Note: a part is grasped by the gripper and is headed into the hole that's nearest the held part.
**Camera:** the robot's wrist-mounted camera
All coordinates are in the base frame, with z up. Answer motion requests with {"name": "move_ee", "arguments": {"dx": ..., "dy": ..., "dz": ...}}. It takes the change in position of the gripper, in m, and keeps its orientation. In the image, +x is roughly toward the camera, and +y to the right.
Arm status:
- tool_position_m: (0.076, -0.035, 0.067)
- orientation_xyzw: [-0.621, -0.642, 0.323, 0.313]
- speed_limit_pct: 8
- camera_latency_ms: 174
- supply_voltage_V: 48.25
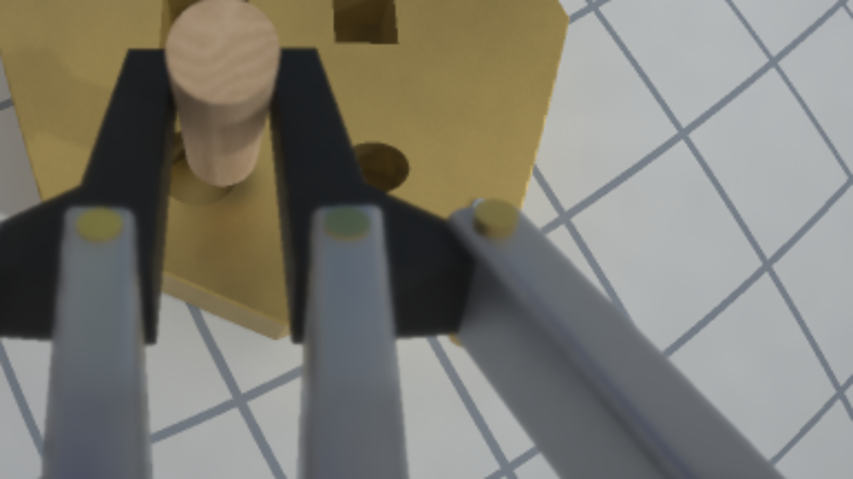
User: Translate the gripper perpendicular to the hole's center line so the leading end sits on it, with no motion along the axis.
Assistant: {"name": "move_ee", "arguments": {"dx": 0.000, "dy": -0.005, "dz": 0.000}}
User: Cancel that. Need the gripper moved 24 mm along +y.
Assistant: {"name": "move_ee", "arguments": {"dx": 0.000, "dy": 0.024, "dz": 0.000}}
